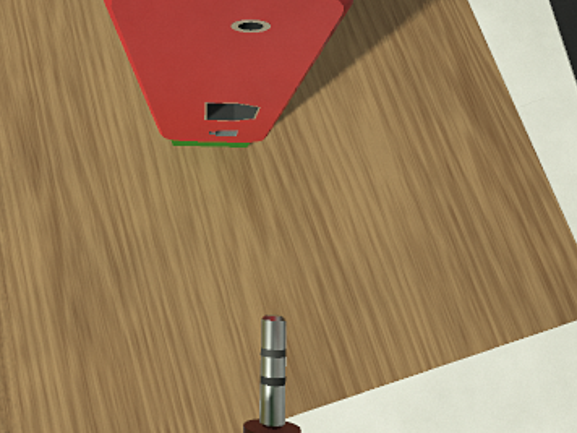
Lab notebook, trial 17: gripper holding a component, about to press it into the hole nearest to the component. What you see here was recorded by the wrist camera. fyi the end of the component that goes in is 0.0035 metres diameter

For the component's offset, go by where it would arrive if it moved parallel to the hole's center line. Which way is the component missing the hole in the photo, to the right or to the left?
It's missing it to the right.

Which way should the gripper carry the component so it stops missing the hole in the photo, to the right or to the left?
It should carry it to the left.
